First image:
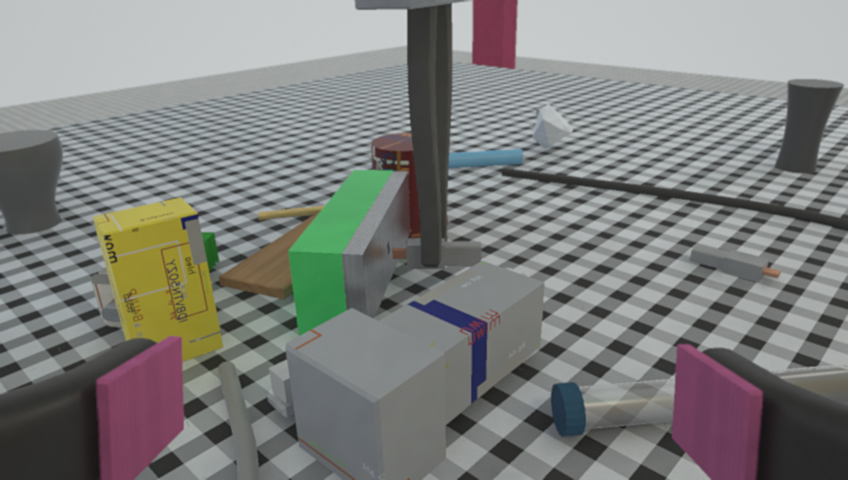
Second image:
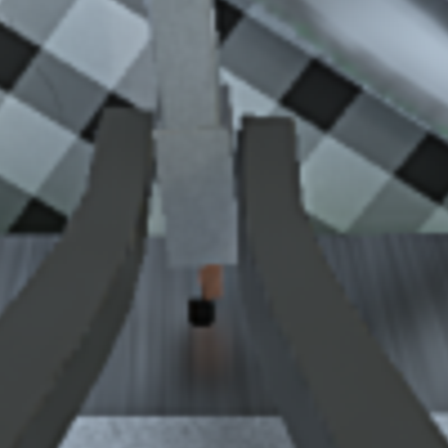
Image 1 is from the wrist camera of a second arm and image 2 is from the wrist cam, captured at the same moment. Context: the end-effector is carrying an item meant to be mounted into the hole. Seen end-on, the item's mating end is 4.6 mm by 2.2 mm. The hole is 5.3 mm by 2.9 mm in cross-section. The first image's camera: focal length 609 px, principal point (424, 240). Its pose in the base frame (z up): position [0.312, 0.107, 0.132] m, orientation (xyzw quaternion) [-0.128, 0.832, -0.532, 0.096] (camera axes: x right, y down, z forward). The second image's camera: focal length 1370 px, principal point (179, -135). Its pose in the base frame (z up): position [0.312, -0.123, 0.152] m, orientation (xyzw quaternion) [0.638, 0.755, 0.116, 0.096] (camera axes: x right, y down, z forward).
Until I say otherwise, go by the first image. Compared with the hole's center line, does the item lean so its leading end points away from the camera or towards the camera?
towards

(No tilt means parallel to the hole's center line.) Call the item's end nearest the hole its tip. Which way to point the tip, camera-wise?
Away from the camera.

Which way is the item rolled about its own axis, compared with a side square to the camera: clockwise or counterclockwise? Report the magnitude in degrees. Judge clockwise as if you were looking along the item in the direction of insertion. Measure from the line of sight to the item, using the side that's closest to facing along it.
Can't tell exactly from this view: probably between 5 degrees clockwise and 38 degrees counterclockwise. A closer look or another angle would help.

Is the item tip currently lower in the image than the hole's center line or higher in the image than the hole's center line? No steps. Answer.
lower

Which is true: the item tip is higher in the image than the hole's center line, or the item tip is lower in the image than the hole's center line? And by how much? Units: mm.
lower, 2.1 mm

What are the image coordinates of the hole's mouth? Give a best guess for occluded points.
(388, 248)

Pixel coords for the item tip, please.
(392, 253)

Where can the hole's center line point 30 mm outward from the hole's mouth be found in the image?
(460, 251)

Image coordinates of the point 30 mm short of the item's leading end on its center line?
(464, 253)

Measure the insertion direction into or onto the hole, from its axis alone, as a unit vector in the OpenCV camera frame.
[-0.99, -0.04, 0.14]

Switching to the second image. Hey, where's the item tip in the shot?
(212, 287)

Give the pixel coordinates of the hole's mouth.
(201, 311)

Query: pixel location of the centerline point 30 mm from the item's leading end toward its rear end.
(184, 36)

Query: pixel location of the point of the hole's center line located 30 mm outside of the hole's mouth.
(202, 60)

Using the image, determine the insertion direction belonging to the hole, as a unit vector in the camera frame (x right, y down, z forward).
[0.00, 0.95, 0.30]

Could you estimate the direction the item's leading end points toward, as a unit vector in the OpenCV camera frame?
[0.10, 0.95, 0.29]

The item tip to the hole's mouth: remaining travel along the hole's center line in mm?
1.9 mm

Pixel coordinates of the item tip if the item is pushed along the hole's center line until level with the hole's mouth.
(212, 301)

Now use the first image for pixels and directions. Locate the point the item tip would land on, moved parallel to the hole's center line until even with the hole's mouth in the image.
(388, 253)
